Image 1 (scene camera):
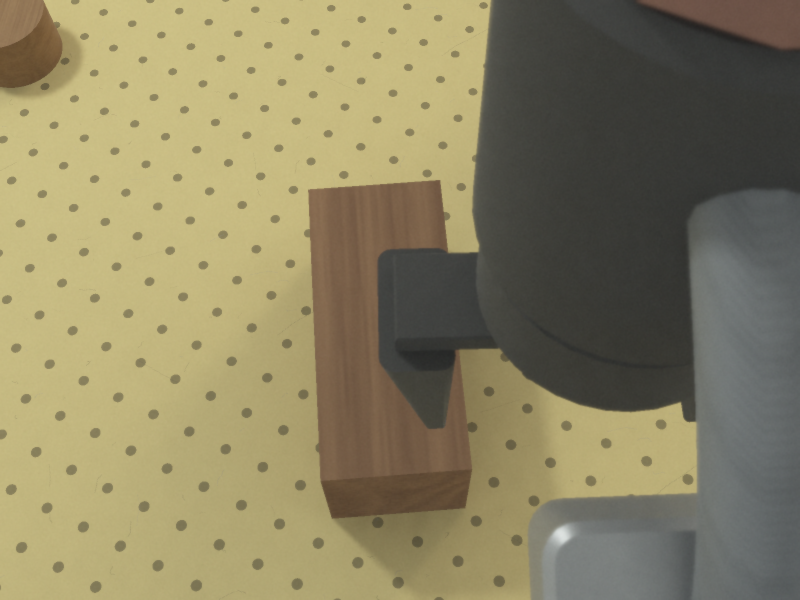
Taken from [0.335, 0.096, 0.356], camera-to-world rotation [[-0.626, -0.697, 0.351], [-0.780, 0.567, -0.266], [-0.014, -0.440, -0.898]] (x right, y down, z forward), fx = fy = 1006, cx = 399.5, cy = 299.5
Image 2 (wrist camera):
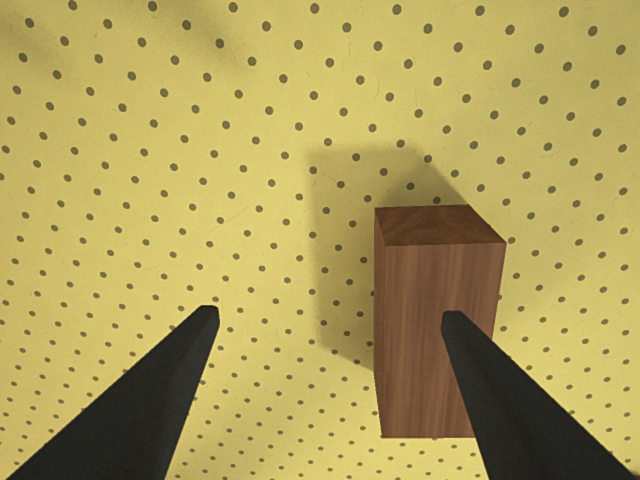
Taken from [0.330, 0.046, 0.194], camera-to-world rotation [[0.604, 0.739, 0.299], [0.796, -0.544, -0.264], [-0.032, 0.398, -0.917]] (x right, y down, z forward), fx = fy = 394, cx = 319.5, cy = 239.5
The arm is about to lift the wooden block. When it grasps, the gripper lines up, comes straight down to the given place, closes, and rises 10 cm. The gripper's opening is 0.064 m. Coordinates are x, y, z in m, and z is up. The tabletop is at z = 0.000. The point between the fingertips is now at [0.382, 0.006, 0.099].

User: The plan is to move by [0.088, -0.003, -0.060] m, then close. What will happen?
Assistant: It's held firmly, and lifts cleanly.

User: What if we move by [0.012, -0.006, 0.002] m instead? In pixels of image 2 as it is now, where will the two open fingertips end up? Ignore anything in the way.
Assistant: [231, 356] and [447, 362]

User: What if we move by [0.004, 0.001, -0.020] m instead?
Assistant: [245, 287] and [435, 291]

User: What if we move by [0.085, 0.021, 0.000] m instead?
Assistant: [434, 455] and [626, 461]

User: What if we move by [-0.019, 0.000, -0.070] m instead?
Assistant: [232, 194] and [378, 197]
